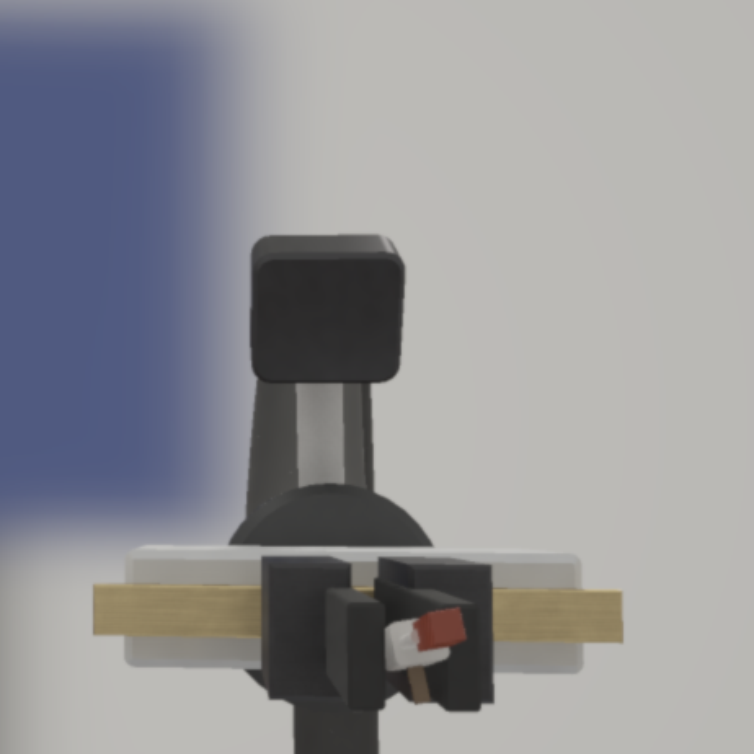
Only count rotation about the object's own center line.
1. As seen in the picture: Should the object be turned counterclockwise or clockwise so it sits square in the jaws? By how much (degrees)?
10° clockwise
